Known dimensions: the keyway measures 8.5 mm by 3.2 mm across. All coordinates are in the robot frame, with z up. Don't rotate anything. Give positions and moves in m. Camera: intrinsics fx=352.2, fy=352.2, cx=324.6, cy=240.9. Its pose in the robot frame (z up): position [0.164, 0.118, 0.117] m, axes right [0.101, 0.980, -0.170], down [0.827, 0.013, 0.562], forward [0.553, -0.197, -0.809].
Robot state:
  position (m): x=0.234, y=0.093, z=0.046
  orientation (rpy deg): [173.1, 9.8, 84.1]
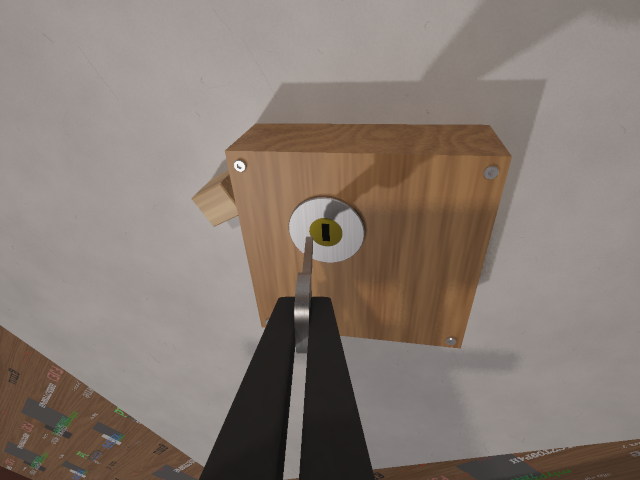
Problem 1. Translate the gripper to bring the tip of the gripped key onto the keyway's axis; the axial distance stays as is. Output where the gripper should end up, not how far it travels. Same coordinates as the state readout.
x=0.237, y=0.097, z=0.046
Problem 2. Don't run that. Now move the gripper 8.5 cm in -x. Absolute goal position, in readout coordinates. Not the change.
x=0.149, y=0.093, z=0.046
